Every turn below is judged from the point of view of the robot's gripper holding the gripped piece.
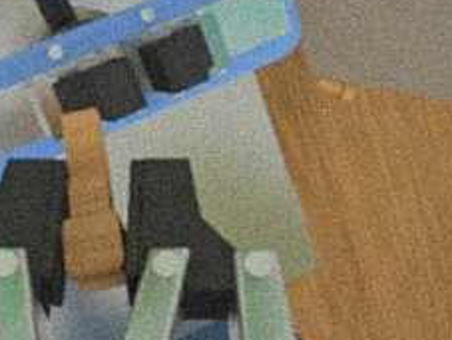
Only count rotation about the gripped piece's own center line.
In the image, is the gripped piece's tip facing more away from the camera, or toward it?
away
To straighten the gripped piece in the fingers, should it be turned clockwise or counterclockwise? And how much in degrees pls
clockwise, 7 degrees
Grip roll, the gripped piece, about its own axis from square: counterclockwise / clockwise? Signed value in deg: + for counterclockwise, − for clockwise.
7
